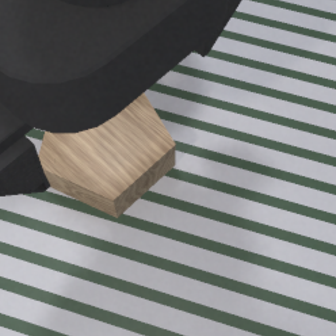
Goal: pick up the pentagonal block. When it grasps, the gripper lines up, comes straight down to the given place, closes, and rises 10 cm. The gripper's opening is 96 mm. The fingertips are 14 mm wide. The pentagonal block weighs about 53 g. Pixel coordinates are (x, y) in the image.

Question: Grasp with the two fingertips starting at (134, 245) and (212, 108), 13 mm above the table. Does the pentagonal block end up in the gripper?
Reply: No
